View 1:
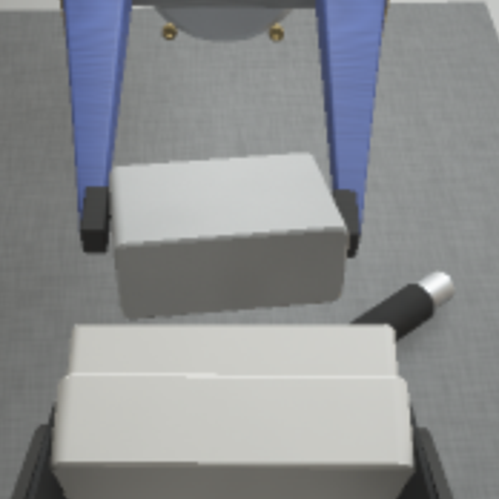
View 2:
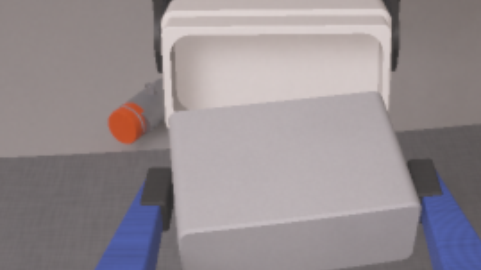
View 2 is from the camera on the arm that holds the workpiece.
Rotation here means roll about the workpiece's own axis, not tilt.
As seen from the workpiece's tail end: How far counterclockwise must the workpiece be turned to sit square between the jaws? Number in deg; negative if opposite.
2

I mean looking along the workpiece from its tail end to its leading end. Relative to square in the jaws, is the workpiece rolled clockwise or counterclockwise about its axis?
clockwise
